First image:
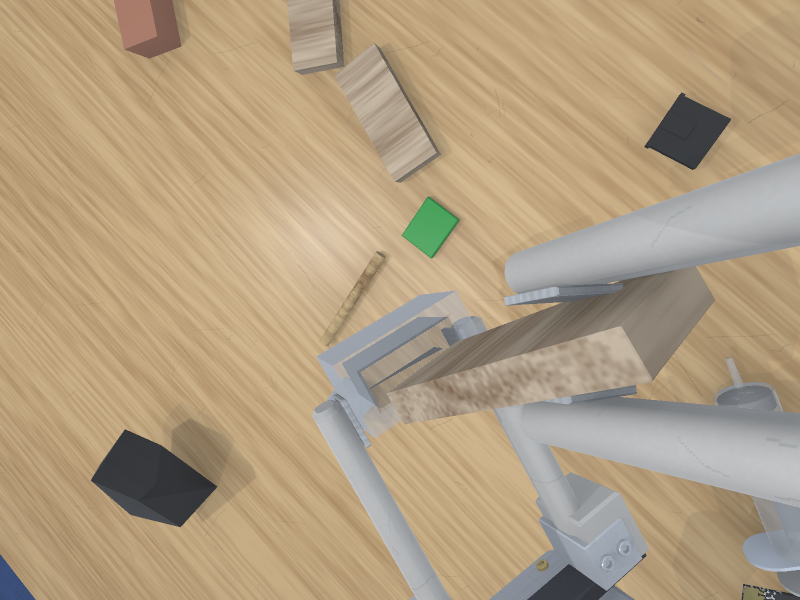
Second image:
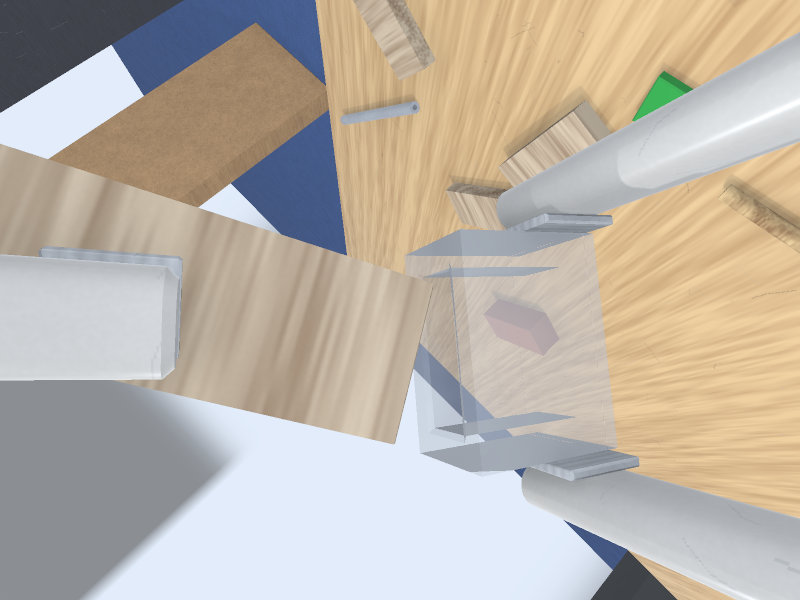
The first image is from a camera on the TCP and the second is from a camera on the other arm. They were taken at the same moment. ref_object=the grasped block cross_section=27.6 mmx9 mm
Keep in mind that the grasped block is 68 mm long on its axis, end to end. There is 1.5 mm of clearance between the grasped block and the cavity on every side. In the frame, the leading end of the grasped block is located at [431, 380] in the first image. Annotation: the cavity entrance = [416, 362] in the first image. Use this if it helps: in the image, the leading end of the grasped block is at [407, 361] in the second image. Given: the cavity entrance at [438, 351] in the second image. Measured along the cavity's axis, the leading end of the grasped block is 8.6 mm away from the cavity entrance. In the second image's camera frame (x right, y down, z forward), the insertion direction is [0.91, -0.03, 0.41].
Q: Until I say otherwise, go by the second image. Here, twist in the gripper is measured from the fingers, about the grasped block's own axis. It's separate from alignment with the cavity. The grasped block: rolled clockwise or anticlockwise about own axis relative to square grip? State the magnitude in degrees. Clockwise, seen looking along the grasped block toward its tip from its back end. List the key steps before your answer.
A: Across its tip, its midline runs from [387, 440] to [425, 287]
Square in the fingers, that would run from [381, 428] to [435, 289]
So it's rolled about 24° anticlockwise
=> anticlockwise, 24°
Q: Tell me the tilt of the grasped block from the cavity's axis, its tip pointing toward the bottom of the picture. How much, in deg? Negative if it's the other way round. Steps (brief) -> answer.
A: Tip at [407, 361]
50 mm back along its center line: [102, 277]
If it were straight, that would be at [71, 392]
The difference has a component of 116.7 px toward the top of the picture
At about 6.97 px/mm, that's 116.7 / 6.97 = 16.7 mm
Its back end leans asin(16.7 / 50) = 20° that way, so its tip points toward the bottom of the picture
=> 20
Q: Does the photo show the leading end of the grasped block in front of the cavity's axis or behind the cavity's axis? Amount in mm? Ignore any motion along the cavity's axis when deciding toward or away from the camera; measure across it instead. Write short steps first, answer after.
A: The second image: tip at [407, 361], cavity at [438, 351]
The first image: tip at [431, 380], cavity at [416, 362]
Let g be the gap along the axis, d the offset away from the second image's camera, and s the offset downward in the second image
s ≈ 1.4 mm
In the second image it looks 5.6 mm out along the axis: 0.88 g + 0.47 d = 5.6
In the first image it looks 5.0 mm out along the axis: 0.35 g - 0.68 d - 0.64 s = 5.0
Solving: g = 8.6 mm, d = -4.2 mm
=> in front, 4.2 mm
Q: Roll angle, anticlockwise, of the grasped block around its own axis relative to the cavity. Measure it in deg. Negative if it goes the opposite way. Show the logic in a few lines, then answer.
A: Across its tip, its midline runs from [387, 440] to [425, 287]
Matched to the cavity, that would run from [388, 440] to [425, 287]
So it's rolled about 1° clockwise
=> -1
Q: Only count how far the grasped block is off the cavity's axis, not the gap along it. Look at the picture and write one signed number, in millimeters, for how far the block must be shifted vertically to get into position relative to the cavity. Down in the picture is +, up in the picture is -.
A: -1.4 mm
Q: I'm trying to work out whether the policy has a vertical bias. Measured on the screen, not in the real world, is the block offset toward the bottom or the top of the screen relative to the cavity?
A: Bottom
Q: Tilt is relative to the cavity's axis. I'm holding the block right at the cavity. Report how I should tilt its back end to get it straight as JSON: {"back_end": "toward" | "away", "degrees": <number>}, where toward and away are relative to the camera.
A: {"back_end": "toward", "degrees": 7}
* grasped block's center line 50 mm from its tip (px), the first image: [582, 337]
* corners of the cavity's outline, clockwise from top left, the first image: [361, 372], [449, 317], [468, 352], [381, 409]
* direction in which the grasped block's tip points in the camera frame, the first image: [-0.51, 0.29, 0.81]
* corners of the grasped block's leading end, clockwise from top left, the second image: [417, 290], [434, 284], [395, 444], [381, 436]
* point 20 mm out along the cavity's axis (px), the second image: [337, 360]
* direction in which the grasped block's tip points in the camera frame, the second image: [0.93, 0.29, 0.25]
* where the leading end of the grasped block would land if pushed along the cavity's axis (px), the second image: [449, 357]
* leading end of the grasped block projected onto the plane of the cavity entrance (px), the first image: [420, 377]
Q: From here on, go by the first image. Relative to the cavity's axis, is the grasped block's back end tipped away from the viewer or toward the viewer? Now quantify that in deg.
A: away, 8°
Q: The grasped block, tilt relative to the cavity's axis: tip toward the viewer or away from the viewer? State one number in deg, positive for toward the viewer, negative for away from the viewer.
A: 8
